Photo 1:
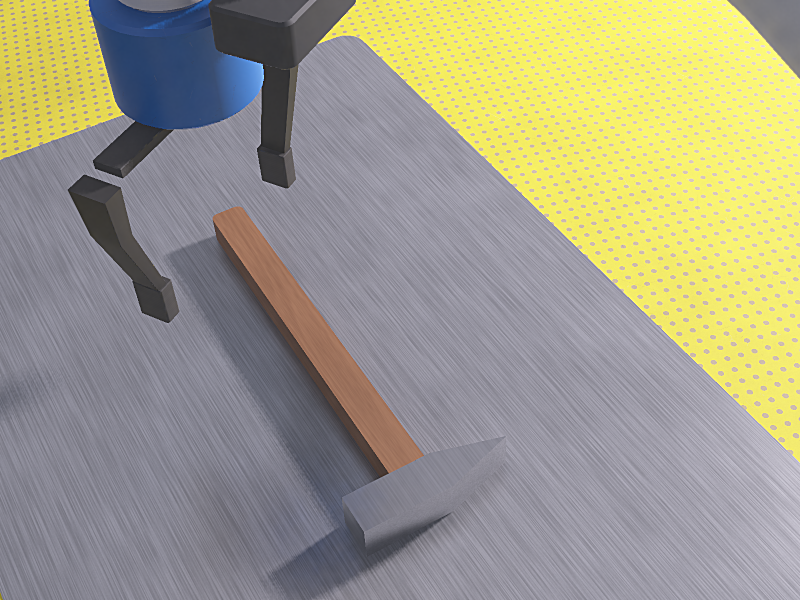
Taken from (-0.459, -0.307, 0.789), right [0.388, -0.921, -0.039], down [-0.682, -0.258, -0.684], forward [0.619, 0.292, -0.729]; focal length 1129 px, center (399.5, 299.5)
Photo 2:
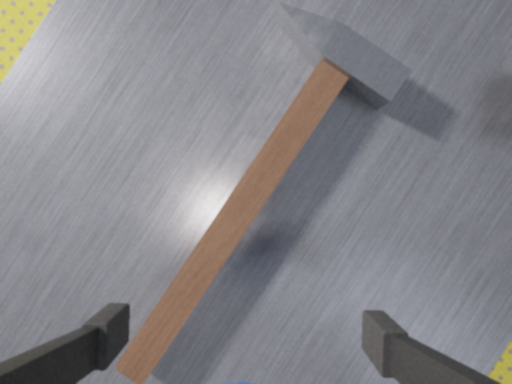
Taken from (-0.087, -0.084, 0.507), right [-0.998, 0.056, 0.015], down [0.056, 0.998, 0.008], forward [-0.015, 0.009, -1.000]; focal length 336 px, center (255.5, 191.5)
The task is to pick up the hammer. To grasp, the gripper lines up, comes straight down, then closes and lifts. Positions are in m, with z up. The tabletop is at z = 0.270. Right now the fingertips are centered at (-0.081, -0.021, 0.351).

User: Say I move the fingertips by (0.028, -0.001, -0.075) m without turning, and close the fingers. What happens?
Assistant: It swings in the fingers, since they grip too far from its center of mass.

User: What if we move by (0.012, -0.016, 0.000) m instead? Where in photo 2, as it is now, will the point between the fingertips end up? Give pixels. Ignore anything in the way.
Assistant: (219, 293)

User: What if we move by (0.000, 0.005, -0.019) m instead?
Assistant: (247, 321)

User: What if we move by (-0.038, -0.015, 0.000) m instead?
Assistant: (325, 289)

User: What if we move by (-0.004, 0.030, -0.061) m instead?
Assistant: (256, 332)

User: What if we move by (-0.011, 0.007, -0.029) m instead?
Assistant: (267, 315)

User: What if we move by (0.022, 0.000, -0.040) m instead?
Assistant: (210, 301)

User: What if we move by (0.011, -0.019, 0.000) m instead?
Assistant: (219, 287)
